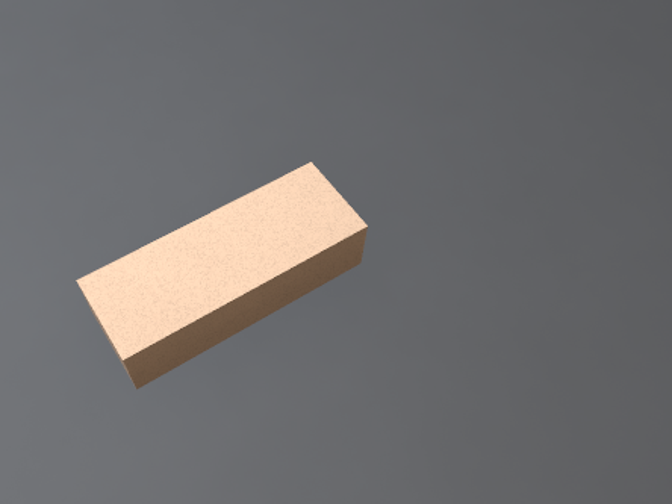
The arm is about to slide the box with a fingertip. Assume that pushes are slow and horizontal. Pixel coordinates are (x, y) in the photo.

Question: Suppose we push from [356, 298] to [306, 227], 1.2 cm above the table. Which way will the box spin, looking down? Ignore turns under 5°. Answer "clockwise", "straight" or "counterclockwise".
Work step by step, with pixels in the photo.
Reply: In the photo, it goes mostly up.
The center of mass is at [227, 271].
The push's line passes right of the center of mass.
Pushing up, right of the center of mass, turns it counterclockwise.
Answer: counterclockwise
